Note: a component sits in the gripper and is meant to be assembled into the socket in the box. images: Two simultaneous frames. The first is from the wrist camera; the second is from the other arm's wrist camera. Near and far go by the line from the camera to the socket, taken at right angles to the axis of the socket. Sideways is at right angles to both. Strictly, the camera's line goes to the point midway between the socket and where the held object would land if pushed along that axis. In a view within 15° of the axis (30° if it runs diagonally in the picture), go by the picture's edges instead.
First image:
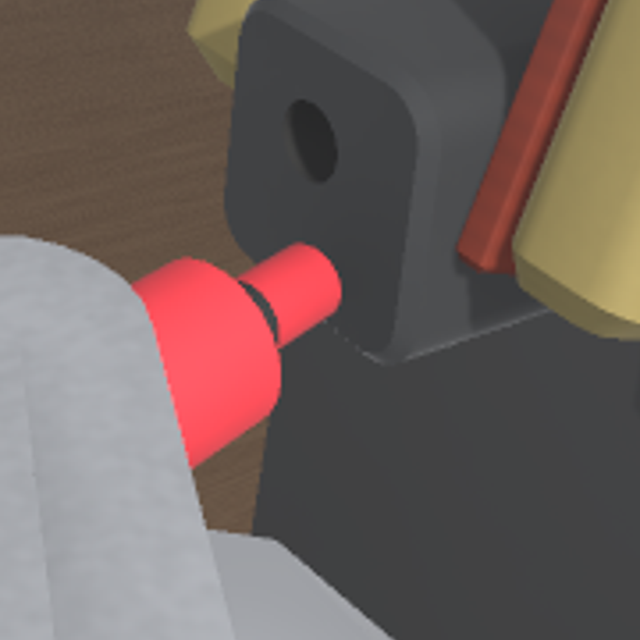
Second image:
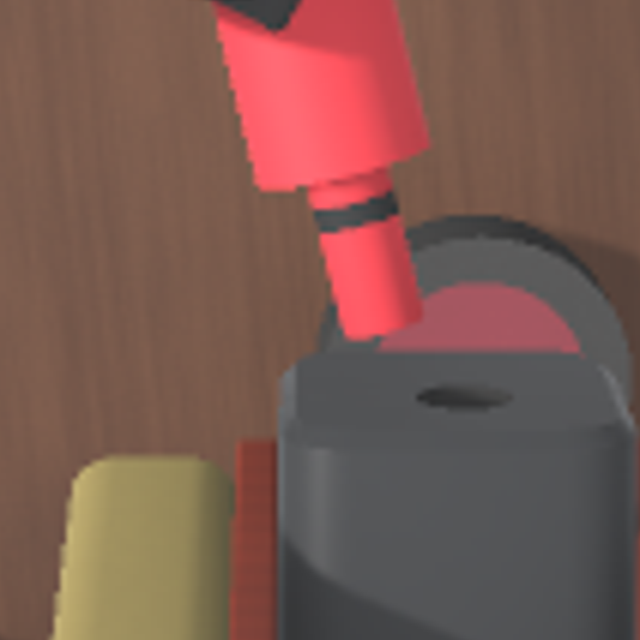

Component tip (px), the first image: (311, 278)
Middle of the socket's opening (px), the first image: (309, 141)
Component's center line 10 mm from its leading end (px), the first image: (181, 360)
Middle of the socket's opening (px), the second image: (465, 397)
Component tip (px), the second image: (385, 326)
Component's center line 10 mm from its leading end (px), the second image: (333, 119)
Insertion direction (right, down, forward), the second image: [0.00, 1.00, 0.06]
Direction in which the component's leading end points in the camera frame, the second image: [0.24, 0.97, 0.03]
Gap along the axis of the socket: 0.20 cm
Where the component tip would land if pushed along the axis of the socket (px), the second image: (385, 367)
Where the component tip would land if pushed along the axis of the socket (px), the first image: (341, 269)

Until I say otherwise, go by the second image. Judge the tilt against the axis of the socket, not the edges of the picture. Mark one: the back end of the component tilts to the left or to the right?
left

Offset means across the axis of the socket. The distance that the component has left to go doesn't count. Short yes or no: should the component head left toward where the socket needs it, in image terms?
No

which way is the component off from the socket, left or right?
left

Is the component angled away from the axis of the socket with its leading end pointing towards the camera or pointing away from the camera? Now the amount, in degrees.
Towards, 1 degree

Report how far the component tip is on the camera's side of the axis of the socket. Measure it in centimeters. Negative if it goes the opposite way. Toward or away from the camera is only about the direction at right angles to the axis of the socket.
-0.56

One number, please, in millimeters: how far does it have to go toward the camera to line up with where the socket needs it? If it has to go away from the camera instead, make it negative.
+5.6 mm

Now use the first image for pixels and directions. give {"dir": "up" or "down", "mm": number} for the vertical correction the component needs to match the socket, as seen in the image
{"dir": "up", "mm": 6.6}

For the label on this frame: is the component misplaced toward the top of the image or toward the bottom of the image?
Bottom
